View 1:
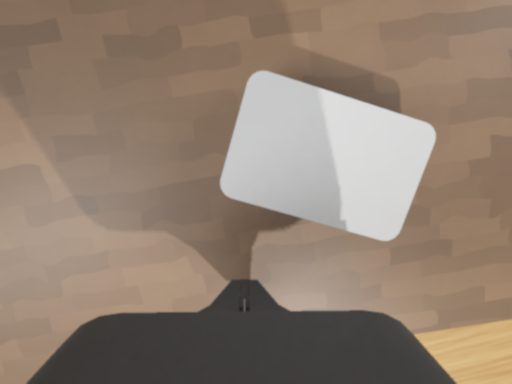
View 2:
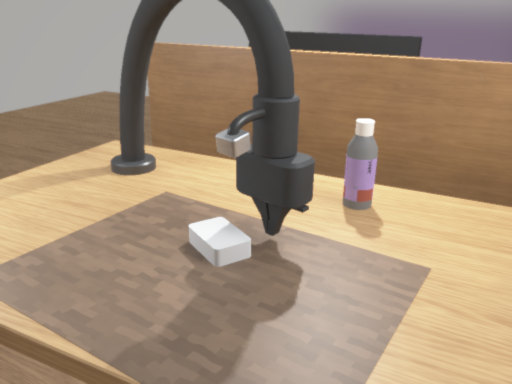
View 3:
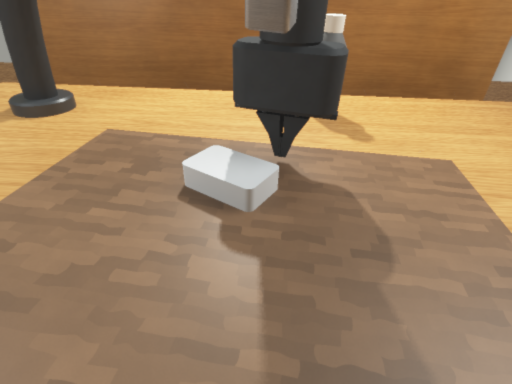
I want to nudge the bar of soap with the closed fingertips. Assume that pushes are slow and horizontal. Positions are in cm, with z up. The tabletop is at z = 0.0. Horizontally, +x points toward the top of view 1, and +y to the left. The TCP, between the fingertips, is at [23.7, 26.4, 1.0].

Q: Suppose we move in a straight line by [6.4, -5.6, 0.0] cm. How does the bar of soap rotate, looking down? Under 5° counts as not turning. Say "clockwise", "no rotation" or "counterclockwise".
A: counterclockwise

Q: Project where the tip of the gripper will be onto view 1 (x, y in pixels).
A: [355, 170]

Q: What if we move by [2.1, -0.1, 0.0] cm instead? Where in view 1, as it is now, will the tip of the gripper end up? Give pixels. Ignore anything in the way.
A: [245, 254]
